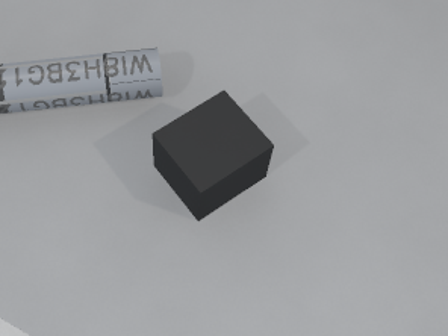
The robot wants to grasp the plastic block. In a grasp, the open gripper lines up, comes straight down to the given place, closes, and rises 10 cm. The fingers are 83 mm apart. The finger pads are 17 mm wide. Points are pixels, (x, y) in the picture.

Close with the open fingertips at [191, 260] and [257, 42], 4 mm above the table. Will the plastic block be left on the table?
No.
